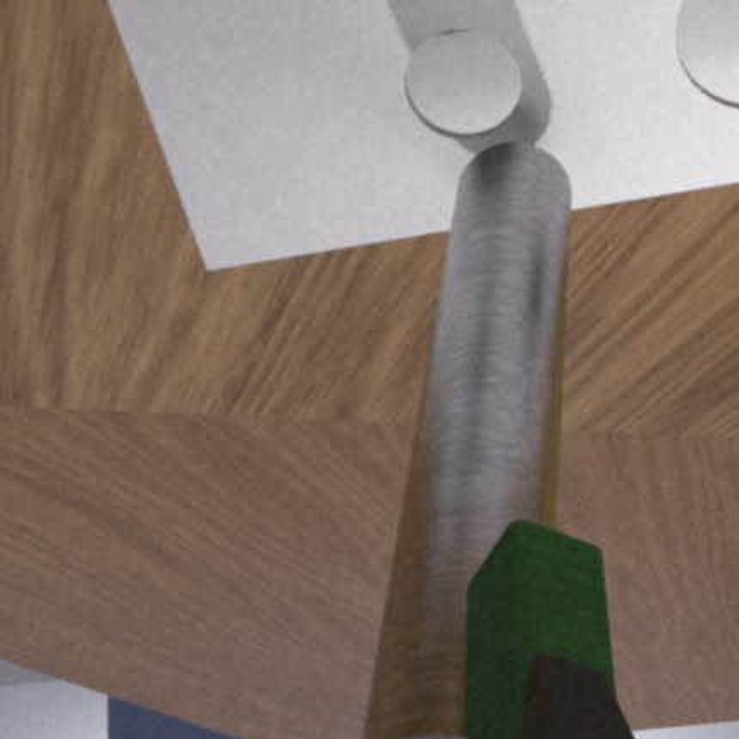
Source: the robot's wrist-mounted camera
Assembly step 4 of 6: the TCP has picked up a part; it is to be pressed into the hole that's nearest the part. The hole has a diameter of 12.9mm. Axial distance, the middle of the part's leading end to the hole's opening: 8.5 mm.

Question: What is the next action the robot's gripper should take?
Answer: Shift the part 7.3 mm left and 7.8 mm towards the camera. Then push it straight in.
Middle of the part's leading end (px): (514, 194)
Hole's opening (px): (462, 85)
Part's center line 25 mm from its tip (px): (501, 316)
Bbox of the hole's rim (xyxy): [405, 29, 521, 139]
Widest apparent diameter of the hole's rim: 117 px
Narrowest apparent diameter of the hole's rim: 110 px
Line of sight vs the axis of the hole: 24 degrees
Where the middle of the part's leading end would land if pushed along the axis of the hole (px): (518, 160)
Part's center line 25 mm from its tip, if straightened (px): (501, 316)
